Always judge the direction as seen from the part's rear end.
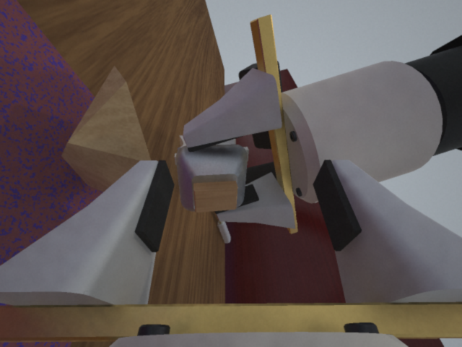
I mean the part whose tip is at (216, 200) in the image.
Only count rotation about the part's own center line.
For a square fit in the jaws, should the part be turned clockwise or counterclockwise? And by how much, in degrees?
17 degrees clockwise
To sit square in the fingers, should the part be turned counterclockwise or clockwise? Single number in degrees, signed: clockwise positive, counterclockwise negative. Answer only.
+17
